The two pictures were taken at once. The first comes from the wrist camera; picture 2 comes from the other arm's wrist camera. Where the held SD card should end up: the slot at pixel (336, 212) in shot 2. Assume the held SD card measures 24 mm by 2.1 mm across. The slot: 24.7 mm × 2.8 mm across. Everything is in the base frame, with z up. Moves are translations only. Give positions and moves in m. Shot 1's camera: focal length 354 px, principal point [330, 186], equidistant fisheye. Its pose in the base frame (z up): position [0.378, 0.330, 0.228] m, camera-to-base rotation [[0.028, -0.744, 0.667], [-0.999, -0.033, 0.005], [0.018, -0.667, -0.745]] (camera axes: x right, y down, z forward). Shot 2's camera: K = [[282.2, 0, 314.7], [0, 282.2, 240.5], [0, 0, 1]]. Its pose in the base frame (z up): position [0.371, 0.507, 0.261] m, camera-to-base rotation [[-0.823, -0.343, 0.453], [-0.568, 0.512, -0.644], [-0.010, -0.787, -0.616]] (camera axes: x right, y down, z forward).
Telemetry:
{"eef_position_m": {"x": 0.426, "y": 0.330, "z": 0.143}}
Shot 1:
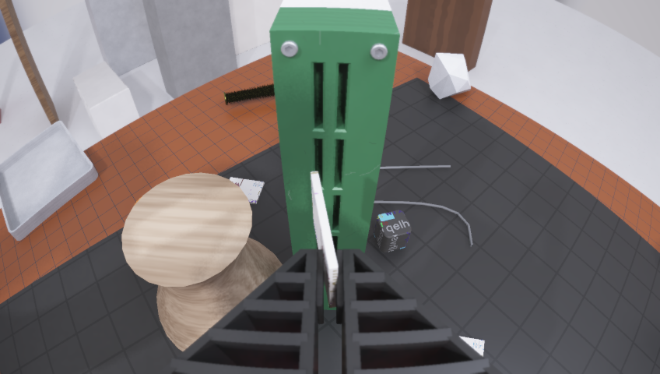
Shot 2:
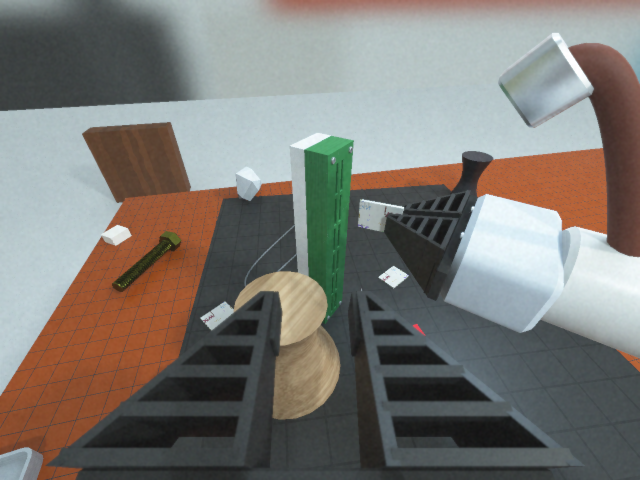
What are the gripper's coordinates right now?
{"x": 0.426, "y": 0.330, "z": 0.143}
